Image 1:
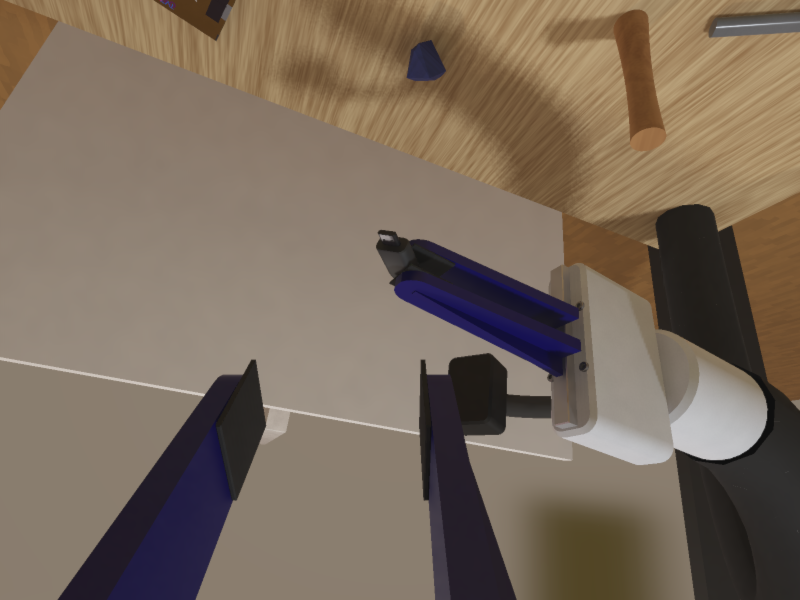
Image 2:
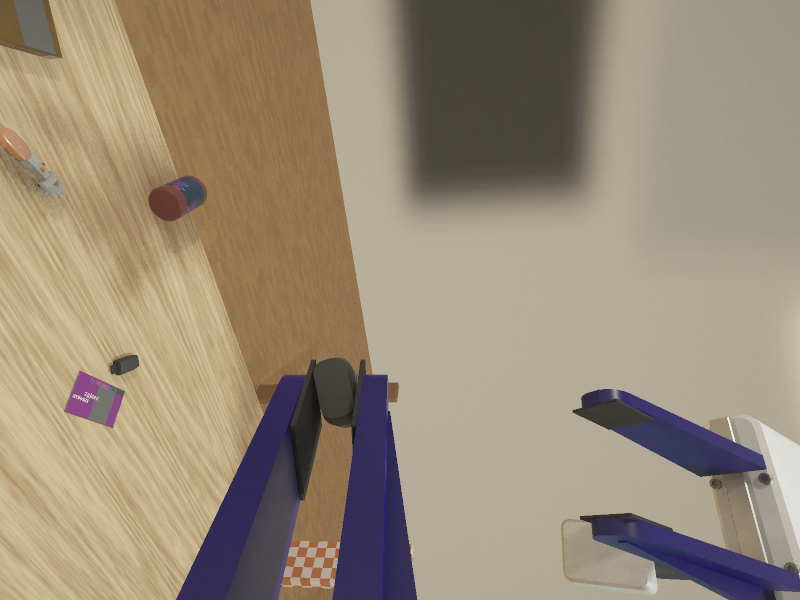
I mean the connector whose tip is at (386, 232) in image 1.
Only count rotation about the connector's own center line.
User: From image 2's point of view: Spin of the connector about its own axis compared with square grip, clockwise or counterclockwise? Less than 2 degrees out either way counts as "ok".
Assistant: Counterclockwise

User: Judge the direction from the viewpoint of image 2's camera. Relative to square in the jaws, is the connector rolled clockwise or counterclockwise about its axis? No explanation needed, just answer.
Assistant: Counterclockwise
